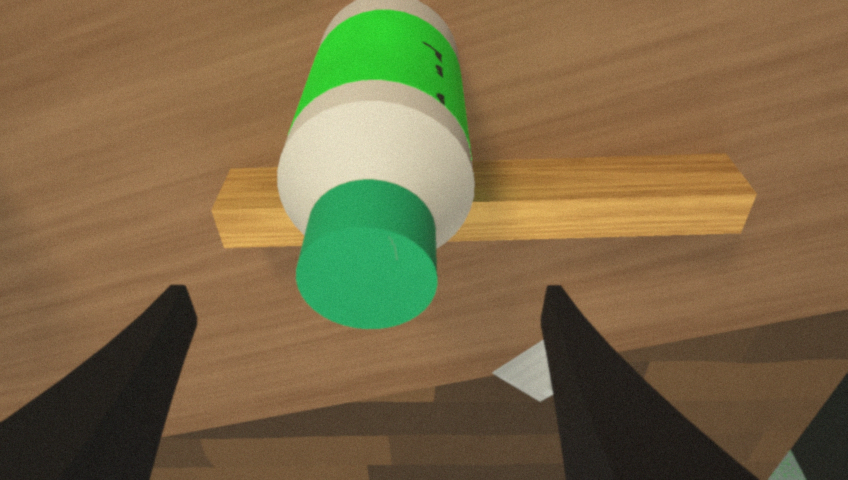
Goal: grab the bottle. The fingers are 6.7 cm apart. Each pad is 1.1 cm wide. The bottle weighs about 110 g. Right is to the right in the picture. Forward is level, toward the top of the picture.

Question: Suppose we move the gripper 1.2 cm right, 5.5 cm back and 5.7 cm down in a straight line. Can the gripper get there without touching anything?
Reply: Yes.
